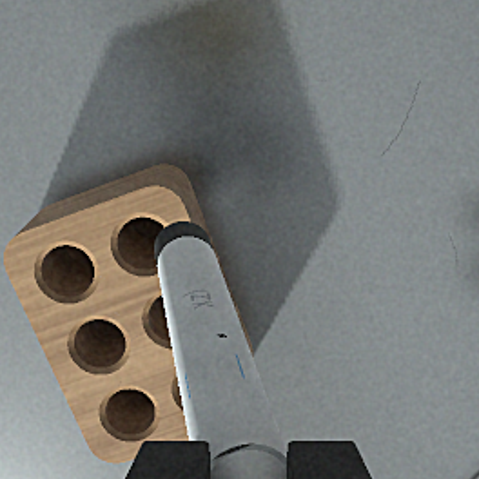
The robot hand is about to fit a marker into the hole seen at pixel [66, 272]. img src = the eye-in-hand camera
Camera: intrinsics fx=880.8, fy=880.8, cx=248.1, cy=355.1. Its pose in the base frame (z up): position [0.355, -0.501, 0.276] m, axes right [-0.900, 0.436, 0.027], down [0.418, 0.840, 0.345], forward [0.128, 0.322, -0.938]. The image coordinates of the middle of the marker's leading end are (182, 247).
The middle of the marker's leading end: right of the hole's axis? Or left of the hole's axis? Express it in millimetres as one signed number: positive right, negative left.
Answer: 33
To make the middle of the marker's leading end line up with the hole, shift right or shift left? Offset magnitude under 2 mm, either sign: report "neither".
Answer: left
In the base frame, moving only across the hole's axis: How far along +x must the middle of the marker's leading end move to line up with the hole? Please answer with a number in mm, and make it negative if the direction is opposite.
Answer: 34
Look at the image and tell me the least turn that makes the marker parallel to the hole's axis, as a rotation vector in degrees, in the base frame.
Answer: [9, 4, 0]
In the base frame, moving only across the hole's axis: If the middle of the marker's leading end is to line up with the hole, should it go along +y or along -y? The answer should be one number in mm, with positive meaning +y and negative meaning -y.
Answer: -4
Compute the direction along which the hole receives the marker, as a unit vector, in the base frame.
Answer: [0.00, 0.00, -1.00]
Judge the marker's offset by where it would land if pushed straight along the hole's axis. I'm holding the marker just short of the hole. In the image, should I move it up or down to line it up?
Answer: down
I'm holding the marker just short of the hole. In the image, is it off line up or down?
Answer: up
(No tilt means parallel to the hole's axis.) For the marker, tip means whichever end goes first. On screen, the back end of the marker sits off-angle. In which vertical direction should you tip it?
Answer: Up
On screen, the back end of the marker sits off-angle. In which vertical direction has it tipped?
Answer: Down
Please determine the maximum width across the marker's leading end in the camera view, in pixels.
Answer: 49 px
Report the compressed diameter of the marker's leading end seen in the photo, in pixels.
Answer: 46 px
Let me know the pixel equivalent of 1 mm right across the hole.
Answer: 3.7
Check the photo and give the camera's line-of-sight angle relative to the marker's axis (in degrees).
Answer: 19.8°
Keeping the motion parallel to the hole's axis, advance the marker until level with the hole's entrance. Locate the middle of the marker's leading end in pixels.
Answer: (185, 231)
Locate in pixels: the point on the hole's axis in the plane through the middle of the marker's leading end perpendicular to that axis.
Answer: (54, 291)
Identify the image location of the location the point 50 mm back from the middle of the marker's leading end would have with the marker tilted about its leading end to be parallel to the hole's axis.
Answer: (171, 305)
